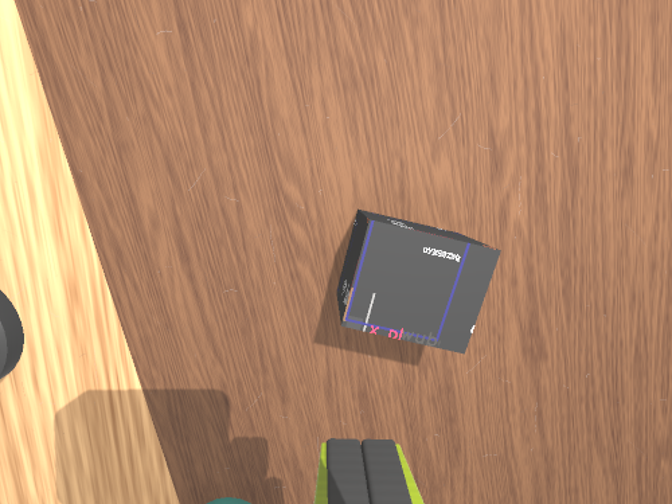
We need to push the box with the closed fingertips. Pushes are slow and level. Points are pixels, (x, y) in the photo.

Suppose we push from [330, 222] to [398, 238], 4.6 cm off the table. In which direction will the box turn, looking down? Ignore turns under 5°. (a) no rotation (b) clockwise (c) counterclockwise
b
